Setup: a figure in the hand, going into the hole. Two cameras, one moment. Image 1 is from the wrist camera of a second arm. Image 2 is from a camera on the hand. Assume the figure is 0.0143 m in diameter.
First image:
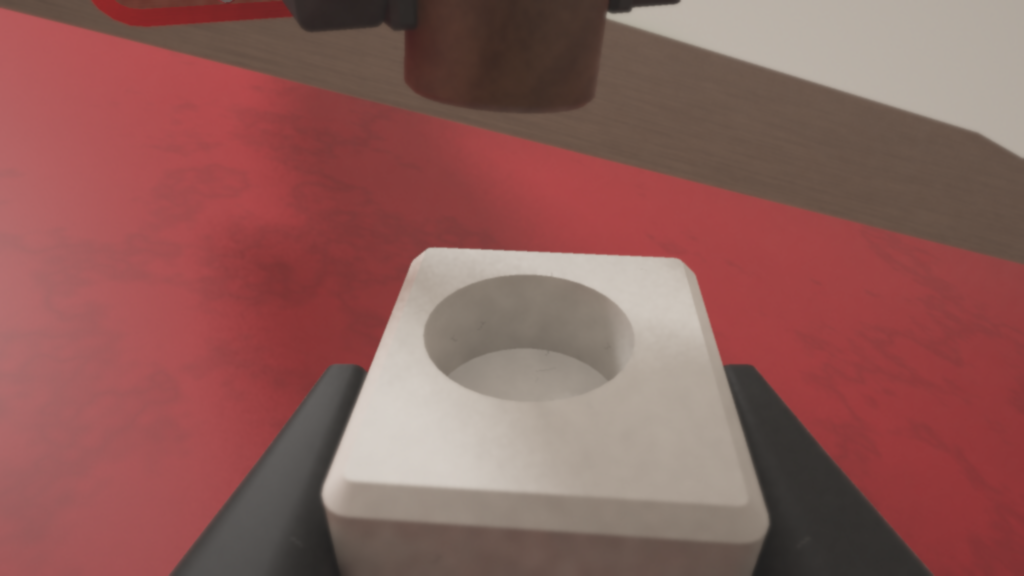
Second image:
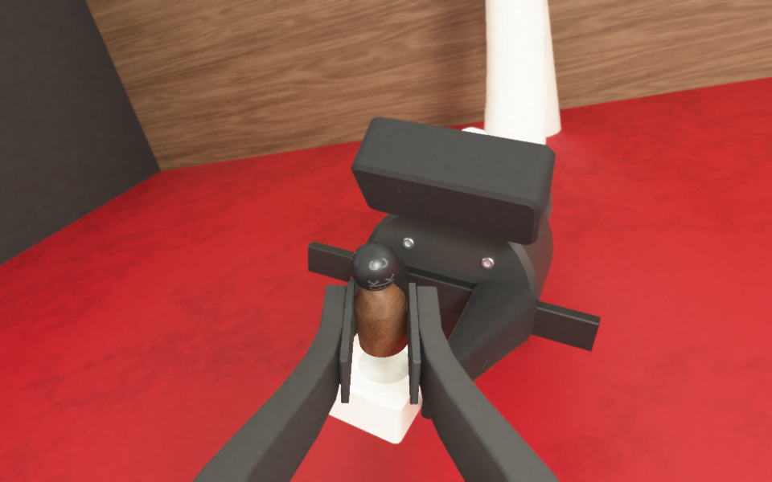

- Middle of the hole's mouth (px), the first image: (528, 329)
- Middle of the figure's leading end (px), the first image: (500, 91)
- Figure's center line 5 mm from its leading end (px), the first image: (505, 21)
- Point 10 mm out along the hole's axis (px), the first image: (531, 218)
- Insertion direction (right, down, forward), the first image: [-0.01, 0.84, 0.55]
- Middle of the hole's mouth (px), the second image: (385, 363)
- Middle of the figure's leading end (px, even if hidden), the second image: (384, 339)
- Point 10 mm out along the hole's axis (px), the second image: (385, 339)
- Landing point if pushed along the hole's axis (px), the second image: (383, 381)
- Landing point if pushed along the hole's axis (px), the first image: (500, 282)
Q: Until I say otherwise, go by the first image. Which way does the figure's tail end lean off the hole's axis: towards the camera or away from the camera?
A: Away
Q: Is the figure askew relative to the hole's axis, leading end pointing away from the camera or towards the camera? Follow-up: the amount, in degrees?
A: Towards, 5°
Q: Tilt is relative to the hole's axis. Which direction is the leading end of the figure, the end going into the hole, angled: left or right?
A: left
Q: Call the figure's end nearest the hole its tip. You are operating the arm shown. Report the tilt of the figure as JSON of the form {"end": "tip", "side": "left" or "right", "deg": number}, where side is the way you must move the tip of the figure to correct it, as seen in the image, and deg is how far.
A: {"end": "tip", "side": "right", "deg": 4}
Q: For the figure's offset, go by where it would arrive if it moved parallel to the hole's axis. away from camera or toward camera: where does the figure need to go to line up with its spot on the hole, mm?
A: toward camera, 7.1 mm
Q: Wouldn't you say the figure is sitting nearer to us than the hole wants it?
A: No
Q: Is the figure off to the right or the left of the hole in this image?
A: The left
